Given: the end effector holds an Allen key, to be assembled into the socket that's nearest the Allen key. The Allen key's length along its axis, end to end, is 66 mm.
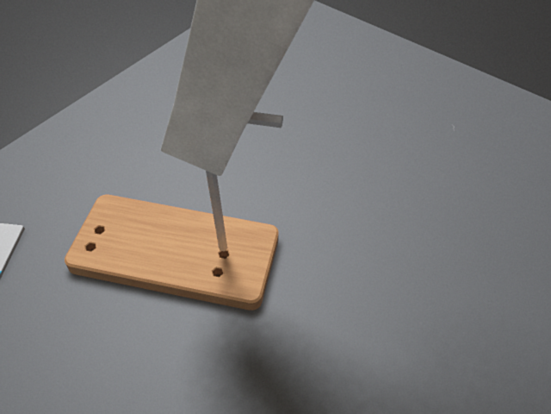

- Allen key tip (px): (223, 247)
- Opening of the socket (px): (223, 253)
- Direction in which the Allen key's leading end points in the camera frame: [0.02, 0.64, 0.77]
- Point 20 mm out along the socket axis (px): (220, 220)
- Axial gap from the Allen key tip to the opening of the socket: 4.1 mm
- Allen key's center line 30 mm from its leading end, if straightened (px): (217, 194)
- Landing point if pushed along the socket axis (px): (223, 254)
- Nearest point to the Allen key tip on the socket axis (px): (223, 247)
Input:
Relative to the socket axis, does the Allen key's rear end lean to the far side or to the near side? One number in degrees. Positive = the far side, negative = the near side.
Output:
1
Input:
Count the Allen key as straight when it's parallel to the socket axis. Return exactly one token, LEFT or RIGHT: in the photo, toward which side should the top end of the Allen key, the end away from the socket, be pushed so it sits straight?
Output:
RIGHT
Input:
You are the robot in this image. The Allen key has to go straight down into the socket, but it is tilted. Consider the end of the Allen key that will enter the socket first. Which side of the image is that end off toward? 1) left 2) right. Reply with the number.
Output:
2
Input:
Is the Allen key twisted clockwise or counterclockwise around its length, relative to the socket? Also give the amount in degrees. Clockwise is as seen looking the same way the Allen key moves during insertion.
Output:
Hard to tell from this view: somewhere between 21° clockwise and 10° counterclockwise. A closer look or another angle would help.
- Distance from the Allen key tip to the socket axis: 0.2 mm
